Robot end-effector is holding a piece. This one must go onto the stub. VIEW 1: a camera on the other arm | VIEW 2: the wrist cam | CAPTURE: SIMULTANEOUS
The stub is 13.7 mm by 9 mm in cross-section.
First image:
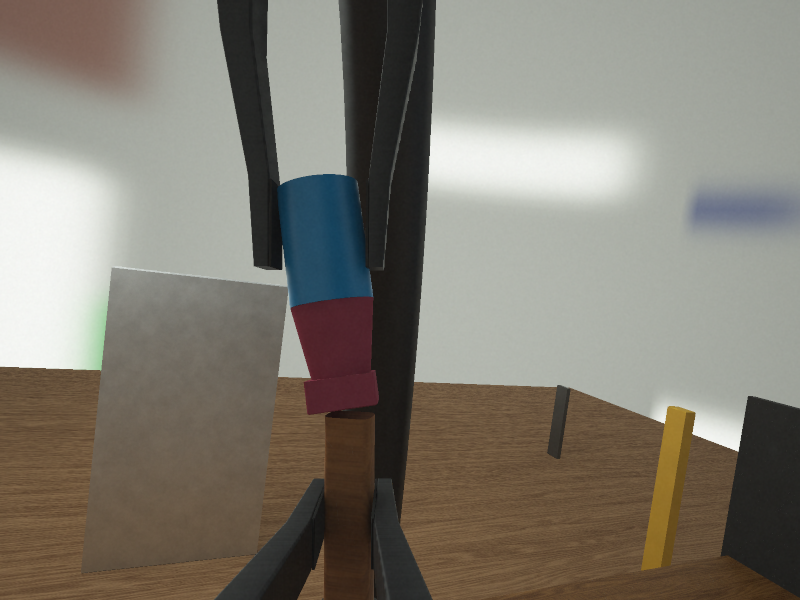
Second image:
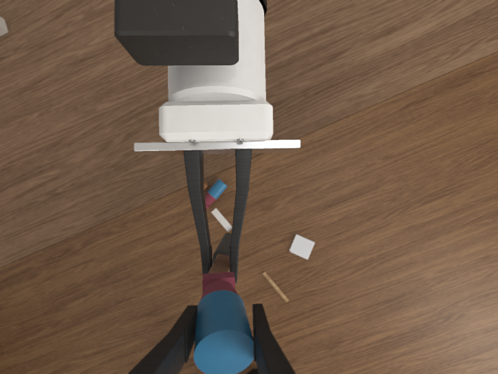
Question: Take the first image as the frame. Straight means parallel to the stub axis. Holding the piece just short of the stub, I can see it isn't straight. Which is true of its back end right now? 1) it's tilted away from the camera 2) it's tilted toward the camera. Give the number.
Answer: 1
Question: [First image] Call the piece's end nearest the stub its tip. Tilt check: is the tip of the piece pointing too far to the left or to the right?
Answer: right
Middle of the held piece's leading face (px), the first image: (345, 406)
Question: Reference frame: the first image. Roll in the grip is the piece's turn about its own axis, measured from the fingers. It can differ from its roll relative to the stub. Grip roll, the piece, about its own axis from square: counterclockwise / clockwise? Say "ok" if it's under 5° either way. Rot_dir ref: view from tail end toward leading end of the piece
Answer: ok
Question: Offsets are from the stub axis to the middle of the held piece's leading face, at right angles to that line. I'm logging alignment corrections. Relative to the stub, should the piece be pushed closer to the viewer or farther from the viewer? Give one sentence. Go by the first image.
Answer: It should be pushed closer to the viewer.
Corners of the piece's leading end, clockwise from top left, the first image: (306, 415), (316, 408), (379, 399), (377, 405)
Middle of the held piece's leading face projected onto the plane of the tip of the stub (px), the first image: (345, 414)
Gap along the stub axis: 2 mm
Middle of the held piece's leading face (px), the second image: (218, 284)
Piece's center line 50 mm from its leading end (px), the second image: (222, 328)
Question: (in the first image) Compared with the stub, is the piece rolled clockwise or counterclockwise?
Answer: Counterclockwise
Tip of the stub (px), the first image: (350, 414)
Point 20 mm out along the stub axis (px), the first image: (350, 346)
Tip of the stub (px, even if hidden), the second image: (216, 281)
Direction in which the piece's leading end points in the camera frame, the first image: [0.14, 0.98, -0.11]
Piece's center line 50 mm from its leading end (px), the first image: (324, 241)
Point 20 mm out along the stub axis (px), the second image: (212, 292)
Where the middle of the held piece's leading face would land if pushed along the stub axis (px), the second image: (218, 282)
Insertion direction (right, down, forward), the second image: [0.00, 0.02, 1.00]
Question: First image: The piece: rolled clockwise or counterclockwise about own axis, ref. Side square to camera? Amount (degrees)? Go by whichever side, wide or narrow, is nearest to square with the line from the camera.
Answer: Clockwise, 7°
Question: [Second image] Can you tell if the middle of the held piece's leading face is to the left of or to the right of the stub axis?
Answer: Right
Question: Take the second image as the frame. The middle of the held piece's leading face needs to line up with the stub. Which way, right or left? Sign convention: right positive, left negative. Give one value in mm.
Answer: -2
